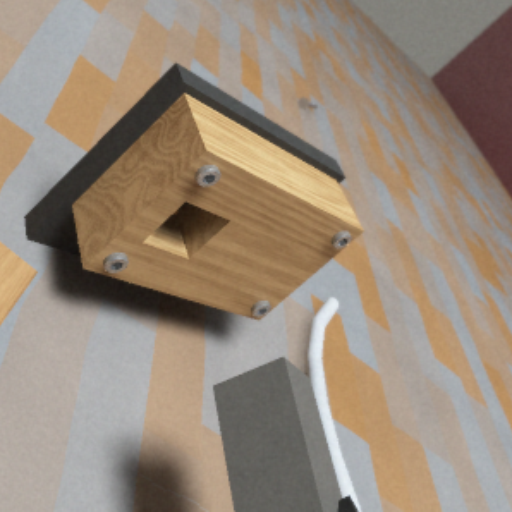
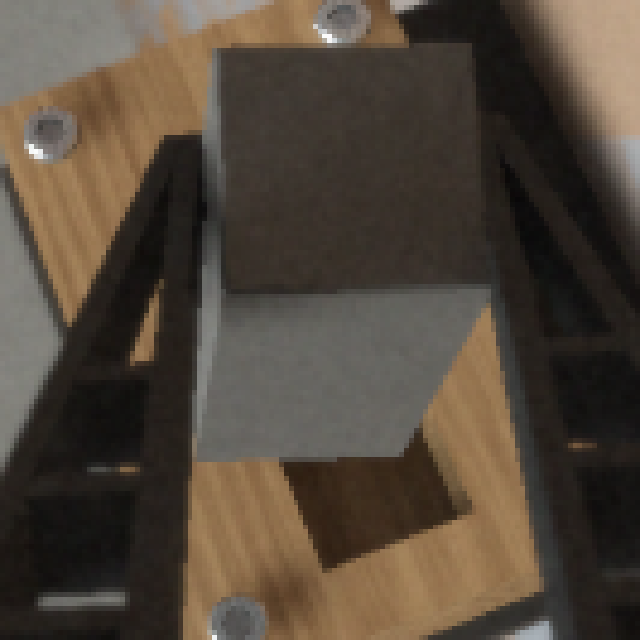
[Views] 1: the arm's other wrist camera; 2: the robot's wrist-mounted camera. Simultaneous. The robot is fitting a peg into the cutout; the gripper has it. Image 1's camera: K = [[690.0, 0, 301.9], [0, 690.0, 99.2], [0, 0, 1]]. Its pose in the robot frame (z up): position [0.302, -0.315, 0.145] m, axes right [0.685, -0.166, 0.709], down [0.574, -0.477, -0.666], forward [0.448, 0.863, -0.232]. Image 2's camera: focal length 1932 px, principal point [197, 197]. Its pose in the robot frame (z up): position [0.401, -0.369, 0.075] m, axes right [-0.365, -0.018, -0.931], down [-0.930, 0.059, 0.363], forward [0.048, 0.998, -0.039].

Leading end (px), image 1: [262, 381]
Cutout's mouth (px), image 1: [187, 231]
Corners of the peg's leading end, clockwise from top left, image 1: [212, 385], [283, 355], [309, 377], [243, 404]
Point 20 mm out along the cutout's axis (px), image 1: [208, 296]
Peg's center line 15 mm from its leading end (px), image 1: [279, 457]
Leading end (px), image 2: [292, 361]
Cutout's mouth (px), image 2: [367, 466]
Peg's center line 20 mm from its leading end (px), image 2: [317, 275]
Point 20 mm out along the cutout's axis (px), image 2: [366, 423]
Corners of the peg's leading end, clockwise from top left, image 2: [188, 268], [385, 264], [400, 457], [194, 462]
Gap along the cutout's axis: 44.9 mm
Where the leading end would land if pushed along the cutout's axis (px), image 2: [311, 472]
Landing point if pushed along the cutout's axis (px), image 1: [206, 219]
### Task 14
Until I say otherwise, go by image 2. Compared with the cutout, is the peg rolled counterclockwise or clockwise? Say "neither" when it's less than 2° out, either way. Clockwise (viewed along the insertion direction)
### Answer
Clockwise
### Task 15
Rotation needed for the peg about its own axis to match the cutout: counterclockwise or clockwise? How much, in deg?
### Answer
19° counterclockwise
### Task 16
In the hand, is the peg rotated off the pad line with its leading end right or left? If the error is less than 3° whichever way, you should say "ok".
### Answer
Left
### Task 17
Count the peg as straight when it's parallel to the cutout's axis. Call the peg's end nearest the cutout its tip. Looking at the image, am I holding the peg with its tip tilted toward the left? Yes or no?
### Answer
Yes
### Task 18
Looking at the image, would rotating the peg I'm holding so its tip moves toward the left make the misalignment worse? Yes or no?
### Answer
Yes
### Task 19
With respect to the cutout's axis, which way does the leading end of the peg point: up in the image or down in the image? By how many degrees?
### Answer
3° down
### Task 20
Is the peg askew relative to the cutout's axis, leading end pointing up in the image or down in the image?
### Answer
Down
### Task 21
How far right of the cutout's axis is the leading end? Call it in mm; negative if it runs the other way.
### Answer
-5.6
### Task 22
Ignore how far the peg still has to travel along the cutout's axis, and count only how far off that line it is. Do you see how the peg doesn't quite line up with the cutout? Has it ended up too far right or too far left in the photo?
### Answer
It's ended up too far left.
